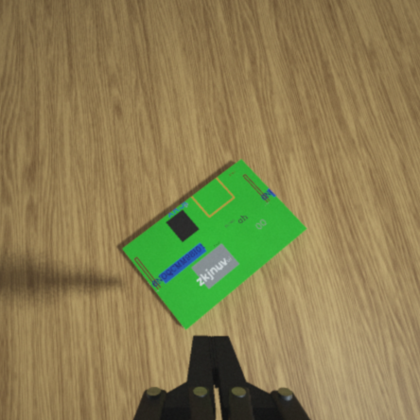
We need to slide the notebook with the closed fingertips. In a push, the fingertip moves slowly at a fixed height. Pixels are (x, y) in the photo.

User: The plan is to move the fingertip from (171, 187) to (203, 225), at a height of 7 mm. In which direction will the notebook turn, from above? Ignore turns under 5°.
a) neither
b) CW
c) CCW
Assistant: a
